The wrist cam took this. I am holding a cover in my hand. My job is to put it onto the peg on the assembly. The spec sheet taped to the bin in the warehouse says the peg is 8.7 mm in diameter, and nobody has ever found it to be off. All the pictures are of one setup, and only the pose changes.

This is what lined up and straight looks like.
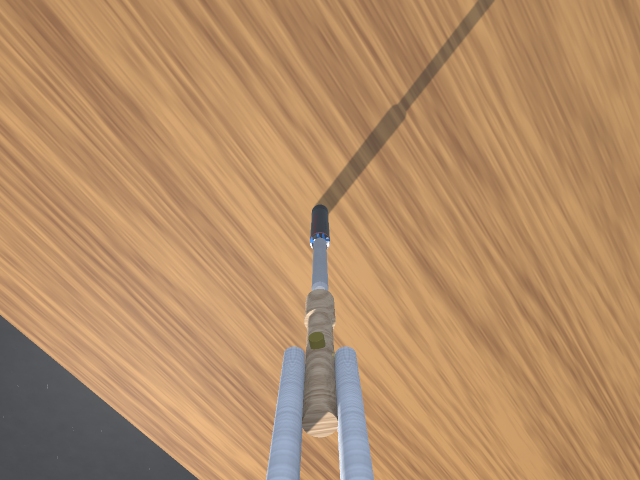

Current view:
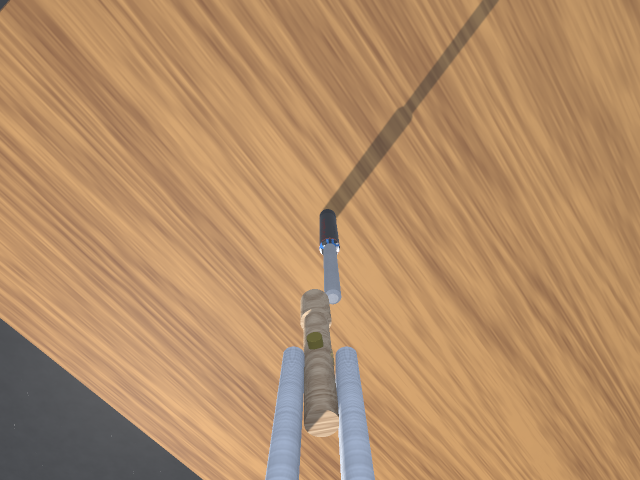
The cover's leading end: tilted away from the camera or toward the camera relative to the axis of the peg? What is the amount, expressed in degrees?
0 degrees
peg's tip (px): (332, 298)
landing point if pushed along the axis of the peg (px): (314, 293)
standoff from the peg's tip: 7.4 mm

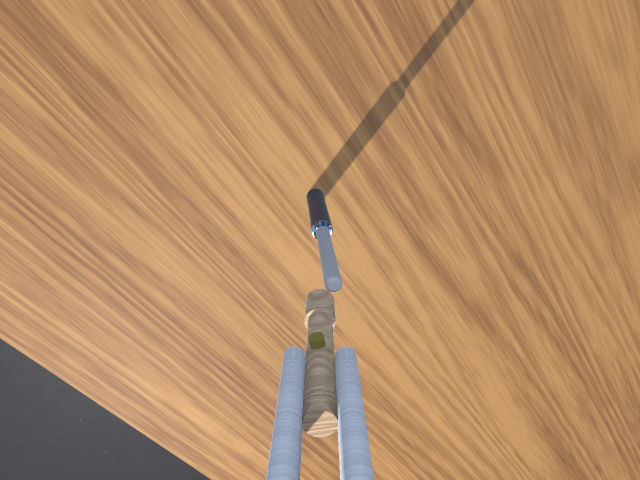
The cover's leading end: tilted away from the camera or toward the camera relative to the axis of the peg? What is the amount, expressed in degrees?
4 degrees away
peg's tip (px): (333, 286)
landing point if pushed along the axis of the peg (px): (319, 298)
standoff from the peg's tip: 1.8 mm
